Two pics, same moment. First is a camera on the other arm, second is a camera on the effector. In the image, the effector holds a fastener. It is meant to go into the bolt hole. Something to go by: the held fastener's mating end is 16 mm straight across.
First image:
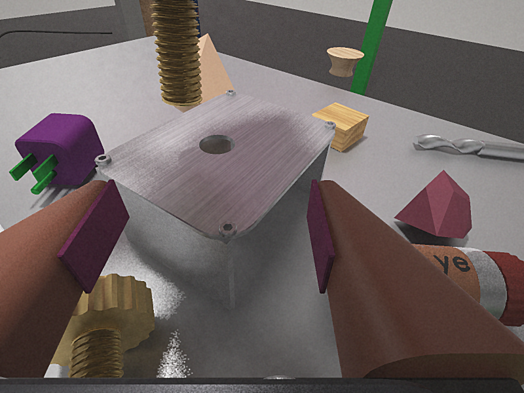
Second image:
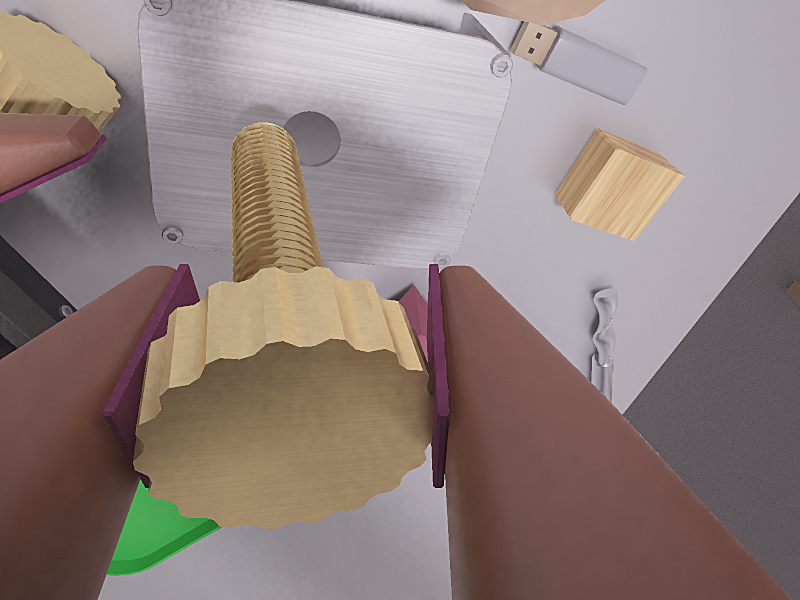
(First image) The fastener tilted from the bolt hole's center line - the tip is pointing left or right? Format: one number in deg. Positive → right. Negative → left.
-3.6
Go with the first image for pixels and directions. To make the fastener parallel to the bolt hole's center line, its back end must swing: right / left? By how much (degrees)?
3.6° left
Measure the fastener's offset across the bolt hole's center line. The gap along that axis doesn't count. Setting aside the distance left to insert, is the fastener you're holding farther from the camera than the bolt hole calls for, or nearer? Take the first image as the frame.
Nearer
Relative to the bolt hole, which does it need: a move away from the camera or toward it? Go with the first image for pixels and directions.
away
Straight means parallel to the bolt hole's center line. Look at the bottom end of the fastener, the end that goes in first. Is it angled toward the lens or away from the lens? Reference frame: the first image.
toward
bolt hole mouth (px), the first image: (217, 144)
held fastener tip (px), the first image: (182, 100)
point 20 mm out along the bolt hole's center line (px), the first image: (214, 104)
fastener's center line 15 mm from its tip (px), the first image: (178, 59)
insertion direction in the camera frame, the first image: [-0.04, 0.73, 0.68]
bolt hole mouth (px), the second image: (311, 140)
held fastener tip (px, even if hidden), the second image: (264, 152)
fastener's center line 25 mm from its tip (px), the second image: (270, 203)
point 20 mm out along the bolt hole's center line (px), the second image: (311, 172)
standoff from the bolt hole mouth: 24.3 mm
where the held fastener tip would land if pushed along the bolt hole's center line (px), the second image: (269, 114)
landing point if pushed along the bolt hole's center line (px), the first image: (190, 151)
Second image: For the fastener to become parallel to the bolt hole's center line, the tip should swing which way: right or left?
right
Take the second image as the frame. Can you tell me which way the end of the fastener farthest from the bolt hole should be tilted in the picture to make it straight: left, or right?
Left
